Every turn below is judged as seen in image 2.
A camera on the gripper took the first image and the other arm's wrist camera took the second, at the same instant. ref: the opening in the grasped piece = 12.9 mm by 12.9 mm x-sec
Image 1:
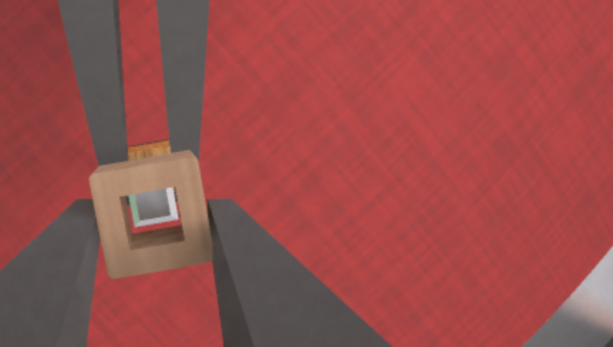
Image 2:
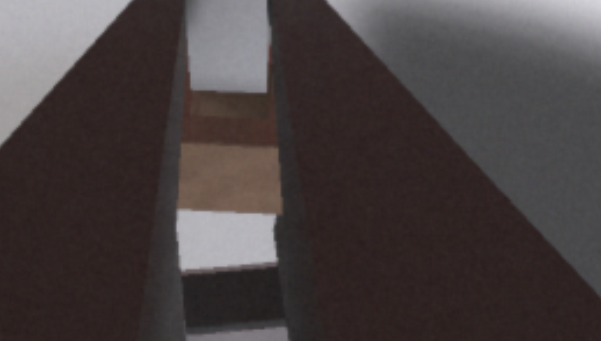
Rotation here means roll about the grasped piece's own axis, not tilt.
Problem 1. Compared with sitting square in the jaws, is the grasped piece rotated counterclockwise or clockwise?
Clockwise

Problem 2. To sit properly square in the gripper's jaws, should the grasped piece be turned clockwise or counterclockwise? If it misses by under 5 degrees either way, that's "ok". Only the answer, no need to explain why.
Counterclockwise
